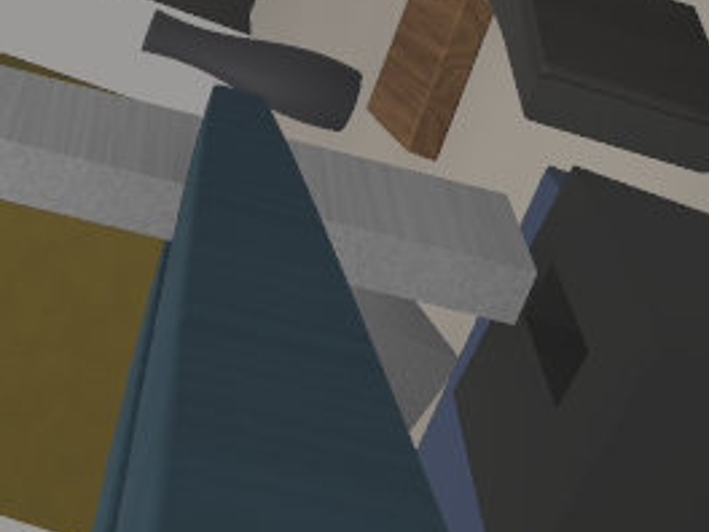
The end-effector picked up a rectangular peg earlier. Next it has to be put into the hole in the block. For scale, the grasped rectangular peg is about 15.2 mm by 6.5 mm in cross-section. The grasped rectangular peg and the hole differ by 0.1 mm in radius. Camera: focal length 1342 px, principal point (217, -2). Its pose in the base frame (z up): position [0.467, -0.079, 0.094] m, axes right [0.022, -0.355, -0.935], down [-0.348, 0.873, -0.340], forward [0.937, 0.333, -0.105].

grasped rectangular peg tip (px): (510, 257)
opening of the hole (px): (554, 331)
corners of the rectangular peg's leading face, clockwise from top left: (506, 194), (537, 272), (514, 325), (486, 243)
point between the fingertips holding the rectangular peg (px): (213, 166)
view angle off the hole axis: 66 deg
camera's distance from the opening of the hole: 13.7 cm
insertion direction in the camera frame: [0.93, 0.34, 0.10]
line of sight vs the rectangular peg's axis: 70 deg
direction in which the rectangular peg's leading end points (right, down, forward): [0.96, 0.26, 0.10]
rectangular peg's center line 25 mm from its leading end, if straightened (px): (290, 179)
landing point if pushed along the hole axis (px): (525, 262)

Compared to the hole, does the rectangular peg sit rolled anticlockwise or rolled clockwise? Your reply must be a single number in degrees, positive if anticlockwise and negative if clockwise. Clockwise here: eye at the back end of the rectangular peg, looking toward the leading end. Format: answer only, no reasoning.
-1

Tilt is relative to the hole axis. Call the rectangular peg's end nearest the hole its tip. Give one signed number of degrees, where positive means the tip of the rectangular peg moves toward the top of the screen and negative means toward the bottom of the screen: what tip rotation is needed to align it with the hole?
-5

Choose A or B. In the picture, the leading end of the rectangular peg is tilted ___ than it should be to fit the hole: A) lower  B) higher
B

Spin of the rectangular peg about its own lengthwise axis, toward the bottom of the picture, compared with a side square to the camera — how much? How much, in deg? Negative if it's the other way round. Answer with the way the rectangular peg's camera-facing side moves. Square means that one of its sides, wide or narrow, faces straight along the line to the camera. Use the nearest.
29

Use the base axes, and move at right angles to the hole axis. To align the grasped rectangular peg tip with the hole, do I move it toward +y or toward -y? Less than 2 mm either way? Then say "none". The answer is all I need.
none

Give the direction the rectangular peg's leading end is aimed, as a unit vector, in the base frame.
[0.03, -0.08, -1.00]

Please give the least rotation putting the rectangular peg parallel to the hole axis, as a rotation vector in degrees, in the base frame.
[5, 2, 0]

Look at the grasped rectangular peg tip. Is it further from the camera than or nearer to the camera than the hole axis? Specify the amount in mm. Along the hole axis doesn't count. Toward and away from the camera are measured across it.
further, 12.1 mm

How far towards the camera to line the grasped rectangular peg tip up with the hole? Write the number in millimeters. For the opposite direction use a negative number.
12.1

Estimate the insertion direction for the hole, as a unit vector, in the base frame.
[0.00, 0.00, -1.00]
